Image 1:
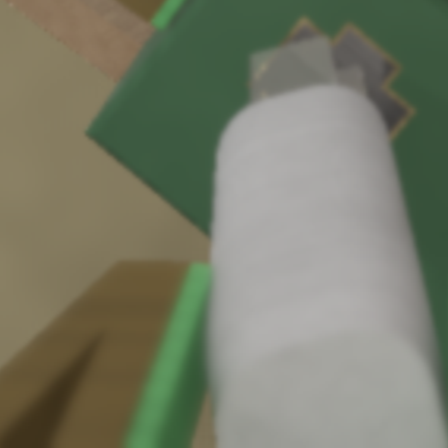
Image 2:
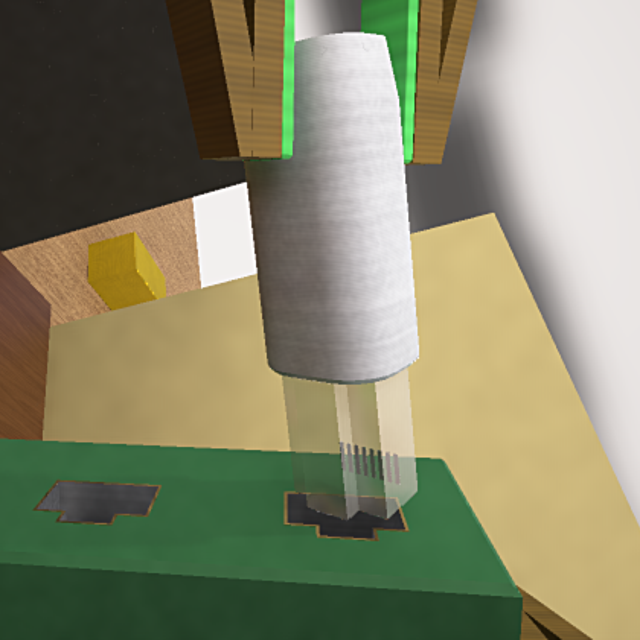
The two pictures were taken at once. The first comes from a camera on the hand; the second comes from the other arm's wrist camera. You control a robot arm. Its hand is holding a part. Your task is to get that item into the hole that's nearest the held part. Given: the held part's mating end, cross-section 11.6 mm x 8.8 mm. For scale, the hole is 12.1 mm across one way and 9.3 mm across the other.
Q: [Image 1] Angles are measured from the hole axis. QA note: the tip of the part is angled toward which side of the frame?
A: Left

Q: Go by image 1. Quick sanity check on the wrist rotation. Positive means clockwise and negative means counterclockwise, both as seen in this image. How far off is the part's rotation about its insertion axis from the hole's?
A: 37°

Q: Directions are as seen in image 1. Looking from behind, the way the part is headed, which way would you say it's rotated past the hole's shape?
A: Clockwise.

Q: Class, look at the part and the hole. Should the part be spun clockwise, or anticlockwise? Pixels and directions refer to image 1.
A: anticlockwise

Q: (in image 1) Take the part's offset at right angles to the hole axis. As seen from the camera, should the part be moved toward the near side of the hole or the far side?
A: near

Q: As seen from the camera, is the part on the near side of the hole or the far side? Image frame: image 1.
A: far

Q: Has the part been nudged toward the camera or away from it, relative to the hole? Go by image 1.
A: Away from it

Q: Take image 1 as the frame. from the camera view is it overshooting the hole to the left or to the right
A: to the left
